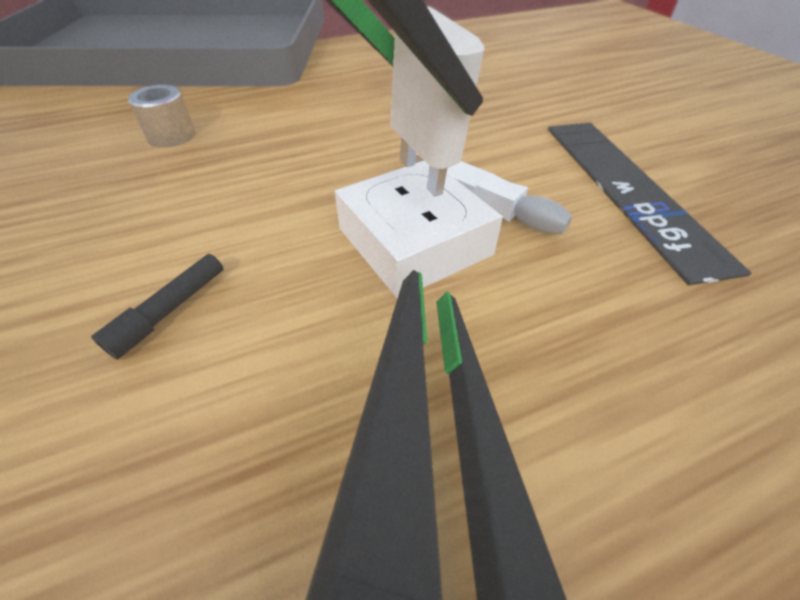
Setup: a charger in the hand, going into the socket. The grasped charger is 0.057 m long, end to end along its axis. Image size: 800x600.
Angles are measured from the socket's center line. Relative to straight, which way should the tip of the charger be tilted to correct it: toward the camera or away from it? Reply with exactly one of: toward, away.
toward

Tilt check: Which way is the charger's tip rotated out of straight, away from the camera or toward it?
The tip is rotated 3° away from the camera.

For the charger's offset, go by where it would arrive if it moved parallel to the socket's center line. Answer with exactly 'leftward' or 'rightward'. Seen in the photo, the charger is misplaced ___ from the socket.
rightward

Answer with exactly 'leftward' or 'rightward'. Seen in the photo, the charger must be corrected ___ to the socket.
leftward

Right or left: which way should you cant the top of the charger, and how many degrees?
Left, 4 degrees

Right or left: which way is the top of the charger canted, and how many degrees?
Right, 4 degrees

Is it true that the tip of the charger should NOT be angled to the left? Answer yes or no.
yes
